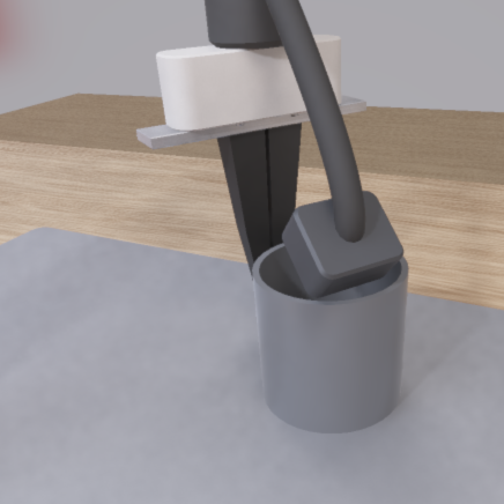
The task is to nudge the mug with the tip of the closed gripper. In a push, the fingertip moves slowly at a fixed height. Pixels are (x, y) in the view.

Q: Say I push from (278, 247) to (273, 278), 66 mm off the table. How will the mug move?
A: It slides, and turns counterclockwise by about 20° (seen from above).
